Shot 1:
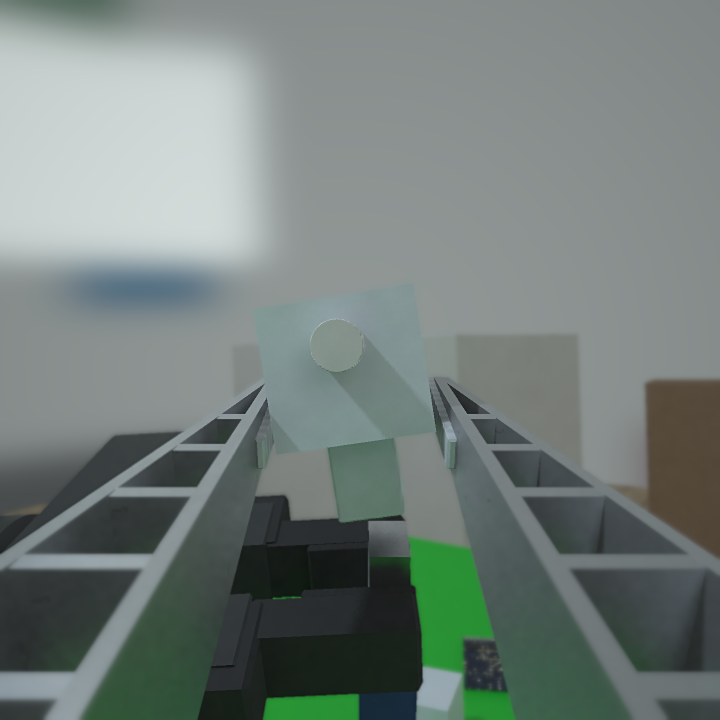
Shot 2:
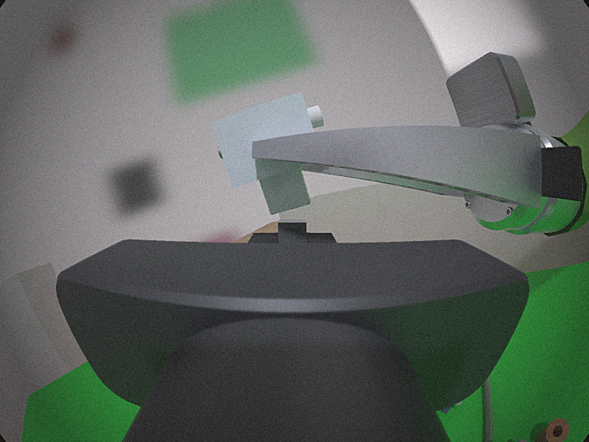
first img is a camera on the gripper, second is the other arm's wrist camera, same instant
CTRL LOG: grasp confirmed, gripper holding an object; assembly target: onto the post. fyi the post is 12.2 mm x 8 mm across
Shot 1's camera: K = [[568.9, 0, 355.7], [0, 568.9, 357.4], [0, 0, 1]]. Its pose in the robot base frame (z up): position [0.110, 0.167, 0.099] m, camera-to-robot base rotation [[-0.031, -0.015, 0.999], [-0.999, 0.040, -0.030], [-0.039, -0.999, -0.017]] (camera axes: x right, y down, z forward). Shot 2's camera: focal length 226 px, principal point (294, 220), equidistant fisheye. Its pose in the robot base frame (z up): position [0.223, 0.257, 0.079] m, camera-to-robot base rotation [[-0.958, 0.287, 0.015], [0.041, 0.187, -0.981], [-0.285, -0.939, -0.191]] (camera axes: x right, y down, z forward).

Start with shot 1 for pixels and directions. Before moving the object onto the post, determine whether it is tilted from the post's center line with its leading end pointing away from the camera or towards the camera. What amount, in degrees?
16 degrees towards

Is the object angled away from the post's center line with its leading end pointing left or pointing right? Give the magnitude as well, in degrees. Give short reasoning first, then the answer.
Leading end at (373, 506)
30 mm back along its center line: (350, 358)
If it were straight, that would be at (375, 364)
The difference has a component of 26.4 px left
At about 5.19 px/mm, that's 26.4 / 5.19 = 5.1 mm
Its tail end leans asin(5.1 / 30) = 10° that way, so its leading end points right
So: 10 degrees right

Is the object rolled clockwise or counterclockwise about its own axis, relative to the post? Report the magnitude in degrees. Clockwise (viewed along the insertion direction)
3 degrees clockwise

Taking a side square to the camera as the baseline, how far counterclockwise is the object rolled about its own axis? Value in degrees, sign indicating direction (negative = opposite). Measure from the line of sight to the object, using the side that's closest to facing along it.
-5

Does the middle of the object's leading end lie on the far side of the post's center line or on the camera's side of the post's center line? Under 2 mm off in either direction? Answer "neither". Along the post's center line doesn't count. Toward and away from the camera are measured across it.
neither

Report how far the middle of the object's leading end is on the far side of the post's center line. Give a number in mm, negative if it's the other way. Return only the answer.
+0.4

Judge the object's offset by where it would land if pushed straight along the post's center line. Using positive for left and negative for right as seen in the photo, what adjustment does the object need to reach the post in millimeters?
-3.1 mm

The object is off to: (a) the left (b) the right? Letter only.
a

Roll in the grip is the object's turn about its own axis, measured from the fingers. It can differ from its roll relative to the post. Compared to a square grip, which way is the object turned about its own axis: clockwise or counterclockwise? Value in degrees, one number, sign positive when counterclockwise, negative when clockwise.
-4
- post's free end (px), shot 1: (388, 538)
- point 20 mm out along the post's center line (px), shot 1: (390, 449)
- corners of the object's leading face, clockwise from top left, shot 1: (346, 499), (404, 491), (405, 514), (338, 523)
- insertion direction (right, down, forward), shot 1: [0.00, 0.95, 0.30]
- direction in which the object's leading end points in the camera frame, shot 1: [0.15, 0.99, 0.01]
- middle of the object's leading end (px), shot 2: (290, 205)
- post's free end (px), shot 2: (292, 220)
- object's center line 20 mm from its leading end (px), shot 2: (276, 160)
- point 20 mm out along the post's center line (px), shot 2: (292, 175)
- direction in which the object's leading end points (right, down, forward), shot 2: [0.28, 0.91, 0.30]
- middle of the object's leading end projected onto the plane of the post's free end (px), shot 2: (291, 222)
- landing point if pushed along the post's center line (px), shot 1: (373, 536)

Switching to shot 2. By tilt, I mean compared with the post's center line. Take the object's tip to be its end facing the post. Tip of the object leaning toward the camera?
No

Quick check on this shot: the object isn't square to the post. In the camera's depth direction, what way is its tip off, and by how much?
Away from the camera, 9°
